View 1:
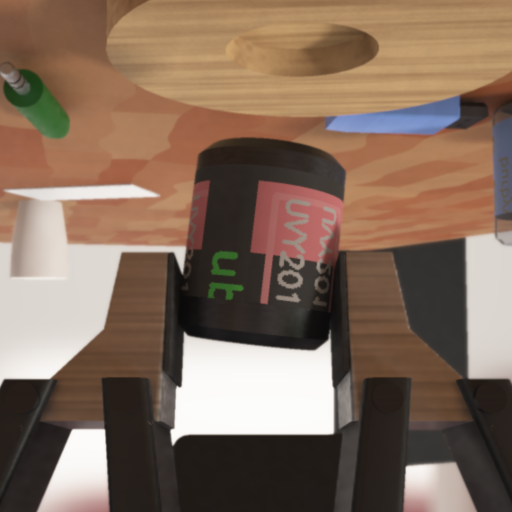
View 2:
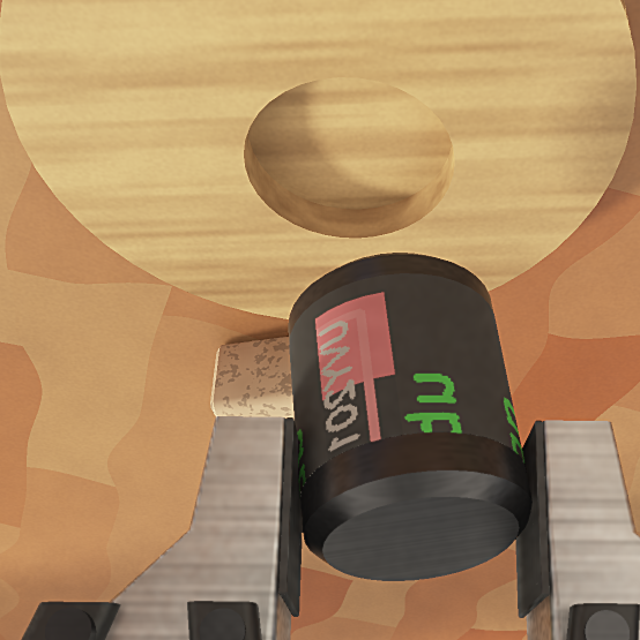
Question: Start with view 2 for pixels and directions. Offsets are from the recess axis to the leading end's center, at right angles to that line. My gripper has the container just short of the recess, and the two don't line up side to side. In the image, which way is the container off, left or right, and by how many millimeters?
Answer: Right, 6 mm

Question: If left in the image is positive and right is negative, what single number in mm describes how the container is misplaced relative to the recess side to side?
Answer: -6 mm

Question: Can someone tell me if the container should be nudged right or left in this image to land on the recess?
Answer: It should be nudged left.

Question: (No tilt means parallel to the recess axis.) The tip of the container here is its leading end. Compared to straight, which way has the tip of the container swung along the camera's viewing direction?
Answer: Toward the camera

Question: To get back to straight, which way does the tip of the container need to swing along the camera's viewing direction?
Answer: Away from the camera

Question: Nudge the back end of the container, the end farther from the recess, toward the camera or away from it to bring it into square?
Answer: Toward the camera

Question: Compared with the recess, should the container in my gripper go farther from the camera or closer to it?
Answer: It should go closer to the camera.

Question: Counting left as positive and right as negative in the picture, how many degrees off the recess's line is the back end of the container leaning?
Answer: -7°

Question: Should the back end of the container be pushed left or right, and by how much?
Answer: Left, 7°

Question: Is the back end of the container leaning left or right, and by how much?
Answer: Right, 7°
